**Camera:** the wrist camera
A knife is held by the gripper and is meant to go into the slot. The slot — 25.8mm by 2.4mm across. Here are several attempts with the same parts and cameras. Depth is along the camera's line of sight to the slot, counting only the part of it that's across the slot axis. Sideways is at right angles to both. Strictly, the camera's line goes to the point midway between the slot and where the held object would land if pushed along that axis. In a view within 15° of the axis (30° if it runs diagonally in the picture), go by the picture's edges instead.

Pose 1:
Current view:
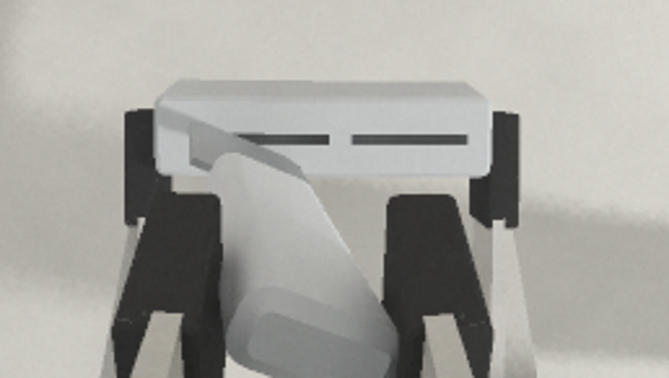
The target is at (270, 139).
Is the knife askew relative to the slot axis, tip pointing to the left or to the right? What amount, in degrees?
7 deg left
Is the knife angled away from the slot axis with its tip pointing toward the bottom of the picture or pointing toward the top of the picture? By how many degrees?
0 deg
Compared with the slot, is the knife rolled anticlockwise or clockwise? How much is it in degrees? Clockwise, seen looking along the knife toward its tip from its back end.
24 deg clockwise
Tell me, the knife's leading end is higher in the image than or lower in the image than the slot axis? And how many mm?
0.2 mm higher
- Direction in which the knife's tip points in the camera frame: [-0.12, -0.04, 0.99]
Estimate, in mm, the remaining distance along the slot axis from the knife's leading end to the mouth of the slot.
Unclear when looking along the axis: about 0 to 8 mm. A look from the side would settle it.

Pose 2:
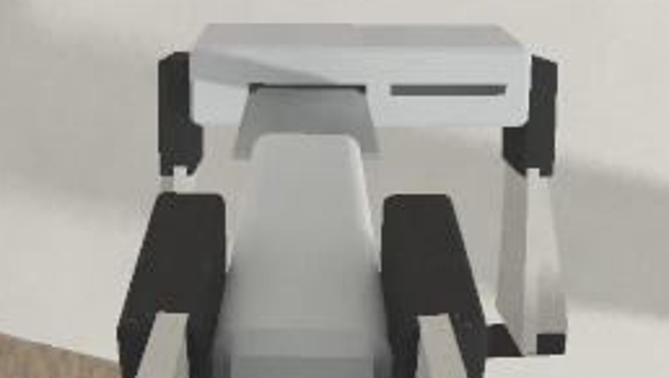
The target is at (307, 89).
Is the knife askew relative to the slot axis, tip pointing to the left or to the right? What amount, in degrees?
0 deg
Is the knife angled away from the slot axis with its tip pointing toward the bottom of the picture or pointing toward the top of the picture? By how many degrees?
0 deg
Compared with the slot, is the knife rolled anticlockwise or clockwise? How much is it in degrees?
0 deg
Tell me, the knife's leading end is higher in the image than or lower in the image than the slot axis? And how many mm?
0.2 mm lower
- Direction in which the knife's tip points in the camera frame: [0.01, -0.15, 0.99]
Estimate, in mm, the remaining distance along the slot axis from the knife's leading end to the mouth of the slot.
Unclear when looking along the axis: about 0 to 7 mm. A look from the side would settle it.

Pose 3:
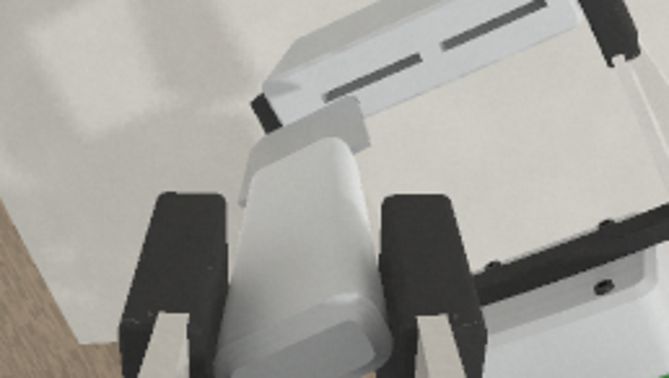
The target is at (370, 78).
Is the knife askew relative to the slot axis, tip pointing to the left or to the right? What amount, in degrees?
7 deg left
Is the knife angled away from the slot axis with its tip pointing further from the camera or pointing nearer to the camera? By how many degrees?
18 deg further
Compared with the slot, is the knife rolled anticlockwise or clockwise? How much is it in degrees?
1 deg clockwise
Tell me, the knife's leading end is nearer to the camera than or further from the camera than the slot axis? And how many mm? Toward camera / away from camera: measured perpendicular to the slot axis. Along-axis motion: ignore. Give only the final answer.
9.1 mm further
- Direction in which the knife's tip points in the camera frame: [0.01, -0.08, 1.00]
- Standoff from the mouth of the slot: 14.6 mm

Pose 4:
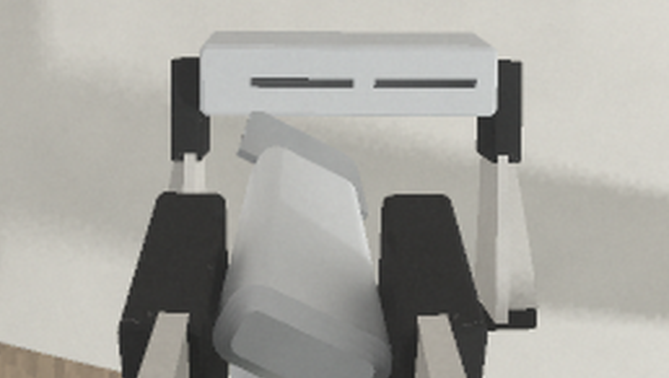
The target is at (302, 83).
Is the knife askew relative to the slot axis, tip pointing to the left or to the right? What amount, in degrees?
0 deg
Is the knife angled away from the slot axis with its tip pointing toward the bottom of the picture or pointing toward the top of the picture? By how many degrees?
2 deg down
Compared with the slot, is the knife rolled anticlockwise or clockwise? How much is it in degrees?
27 deg clockwise
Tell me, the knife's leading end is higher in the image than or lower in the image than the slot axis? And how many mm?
6.2 mm lower
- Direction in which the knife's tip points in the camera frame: [0.00, -0.05, 1.00]
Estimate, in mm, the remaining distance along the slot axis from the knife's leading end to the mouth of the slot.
Unclear when looking along the axis: about 12 to 37 mm. A look from the side would settle it.

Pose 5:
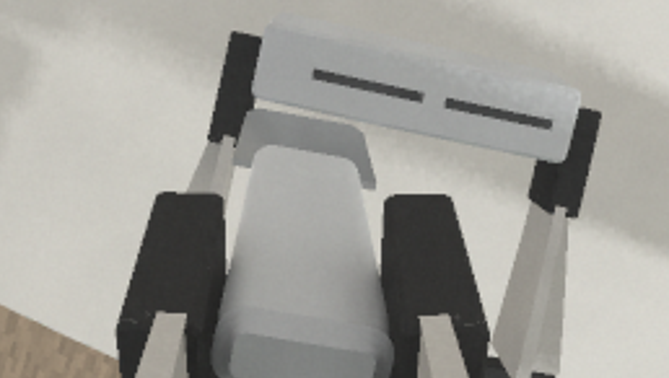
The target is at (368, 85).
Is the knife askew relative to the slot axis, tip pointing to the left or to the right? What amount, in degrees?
2 deg left
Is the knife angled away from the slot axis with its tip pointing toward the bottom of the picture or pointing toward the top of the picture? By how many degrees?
1 deg up
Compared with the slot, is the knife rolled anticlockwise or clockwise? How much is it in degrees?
2 deg anticlockwise
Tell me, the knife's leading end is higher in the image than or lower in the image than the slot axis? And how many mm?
5.7 mm lower
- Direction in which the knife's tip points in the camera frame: [0.01, -0.08, 1.00]
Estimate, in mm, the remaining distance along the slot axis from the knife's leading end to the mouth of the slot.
Unclear when looking along the axis: about 0 to 16 mm. A look from the side would settle it.

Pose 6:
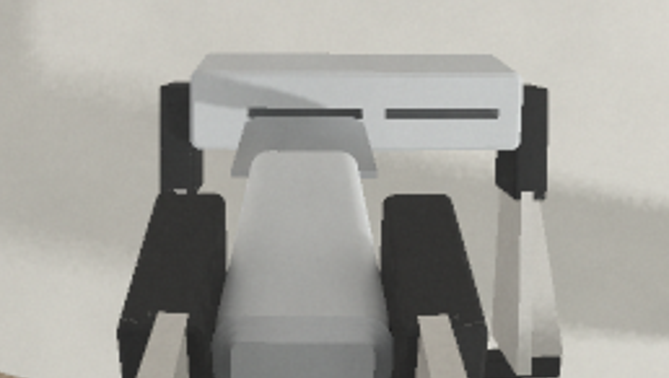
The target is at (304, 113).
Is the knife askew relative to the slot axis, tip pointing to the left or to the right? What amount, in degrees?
0 deg
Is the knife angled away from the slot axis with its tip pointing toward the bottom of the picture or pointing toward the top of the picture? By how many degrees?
0 deg
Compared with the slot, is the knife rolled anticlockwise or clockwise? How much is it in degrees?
0 deg
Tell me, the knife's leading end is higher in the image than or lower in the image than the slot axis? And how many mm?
0.0 mm
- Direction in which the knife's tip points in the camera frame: [0.01, -0.08, 1.00]
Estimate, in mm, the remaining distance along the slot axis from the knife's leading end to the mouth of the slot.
Unclear when looking along the axis: about 0 to 11 mm. A look from the side would settle it.

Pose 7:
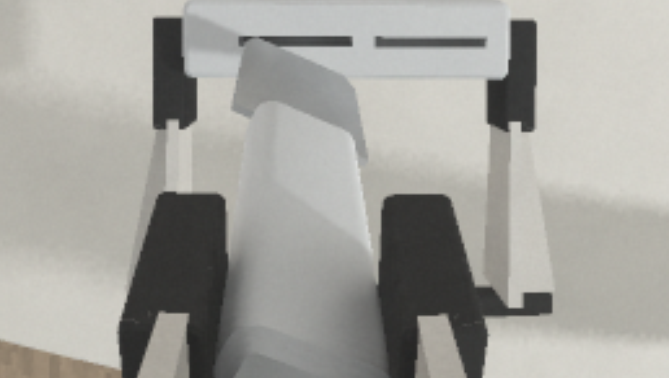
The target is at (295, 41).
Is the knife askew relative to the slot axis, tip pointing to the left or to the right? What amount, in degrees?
1 deg left
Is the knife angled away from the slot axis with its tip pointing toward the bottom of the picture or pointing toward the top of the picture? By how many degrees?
8 deg up
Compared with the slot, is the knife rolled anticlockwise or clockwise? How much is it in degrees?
24 deg clockwise
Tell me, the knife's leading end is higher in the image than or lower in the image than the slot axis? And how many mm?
2.1 mm lower
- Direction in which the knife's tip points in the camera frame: [-0.01, -0.22, 0.98]
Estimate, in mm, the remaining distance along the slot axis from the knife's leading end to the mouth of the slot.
Unclear when looking along the axis: about 0 to 18 mm. A look from the side would settle it.

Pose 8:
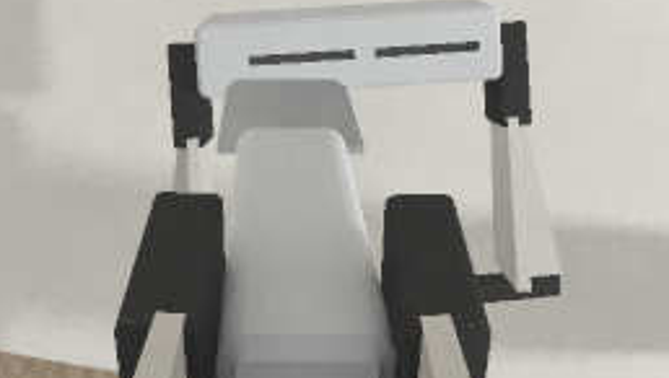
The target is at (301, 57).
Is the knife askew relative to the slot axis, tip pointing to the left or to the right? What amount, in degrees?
2 deg left
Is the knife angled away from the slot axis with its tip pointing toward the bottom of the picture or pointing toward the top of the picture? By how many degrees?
5 deg up
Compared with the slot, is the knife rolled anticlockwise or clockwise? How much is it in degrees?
4 deg clockwise
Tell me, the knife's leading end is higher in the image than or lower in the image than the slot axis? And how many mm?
1.2 mm lower
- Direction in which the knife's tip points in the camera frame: [-0.03, -0.17, 0.98]
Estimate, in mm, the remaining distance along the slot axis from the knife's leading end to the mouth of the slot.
Unclear when looking along the axis: about 8 to 33 mm. A look from the side would settle it.
